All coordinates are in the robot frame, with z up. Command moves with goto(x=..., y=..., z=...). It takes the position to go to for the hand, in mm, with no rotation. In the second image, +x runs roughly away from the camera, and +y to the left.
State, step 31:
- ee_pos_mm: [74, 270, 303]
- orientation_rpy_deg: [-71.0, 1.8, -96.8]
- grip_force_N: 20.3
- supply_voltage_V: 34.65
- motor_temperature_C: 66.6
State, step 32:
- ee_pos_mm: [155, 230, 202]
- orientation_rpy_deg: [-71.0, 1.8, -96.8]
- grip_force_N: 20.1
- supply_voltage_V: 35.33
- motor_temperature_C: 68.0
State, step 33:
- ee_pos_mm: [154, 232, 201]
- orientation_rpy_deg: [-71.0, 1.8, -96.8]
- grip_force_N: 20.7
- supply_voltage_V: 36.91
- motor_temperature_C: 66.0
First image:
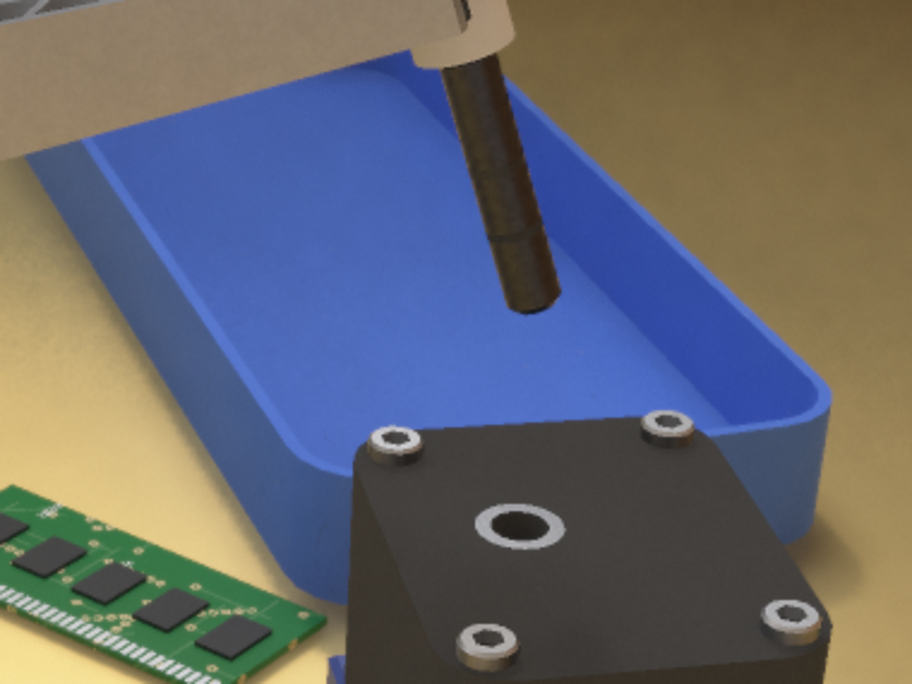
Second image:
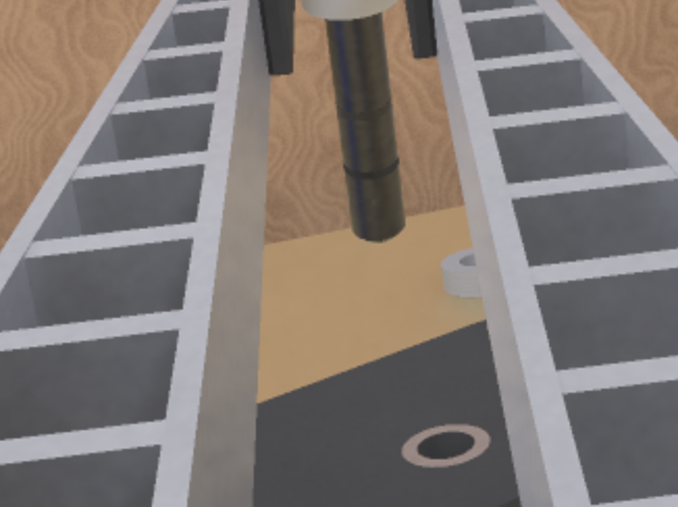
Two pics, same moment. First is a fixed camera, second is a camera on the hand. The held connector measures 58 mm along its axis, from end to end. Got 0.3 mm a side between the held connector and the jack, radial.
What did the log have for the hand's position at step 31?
[74, 270, 303]
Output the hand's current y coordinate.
232
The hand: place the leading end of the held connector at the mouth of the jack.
goto(x=155, y=228, z=175)
